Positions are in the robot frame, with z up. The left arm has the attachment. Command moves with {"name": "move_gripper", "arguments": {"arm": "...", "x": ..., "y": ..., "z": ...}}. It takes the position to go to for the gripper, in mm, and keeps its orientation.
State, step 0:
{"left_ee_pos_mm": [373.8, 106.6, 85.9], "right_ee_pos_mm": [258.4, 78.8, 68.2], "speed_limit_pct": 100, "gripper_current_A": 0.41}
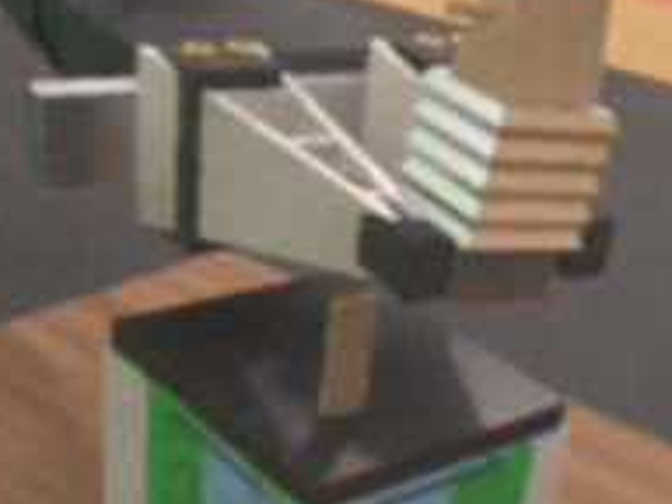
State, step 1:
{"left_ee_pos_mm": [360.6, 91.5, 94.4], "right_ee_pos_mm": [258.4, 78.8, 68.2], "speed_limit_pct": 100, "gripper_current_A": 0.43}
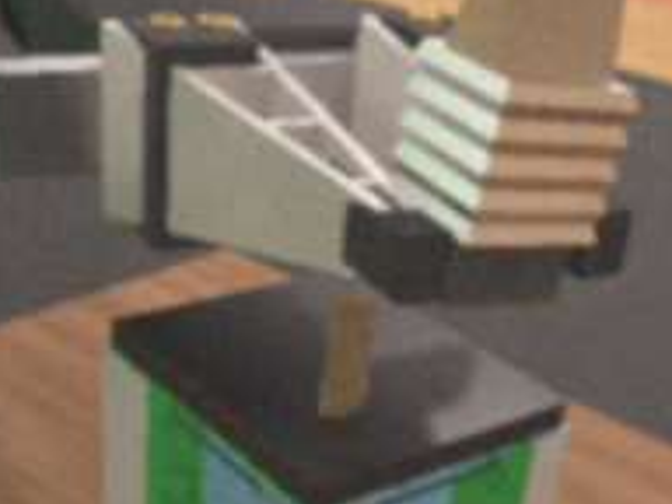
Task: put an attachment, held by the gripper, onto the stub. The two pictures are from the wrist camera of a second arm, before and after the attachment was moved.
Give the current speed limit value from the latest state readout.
100%
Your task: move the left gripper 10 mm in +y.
{"name": "move_gripper", "arguments": {"arm": "left", "x": 360.6, "y": 101.5, "z": 94.4}}
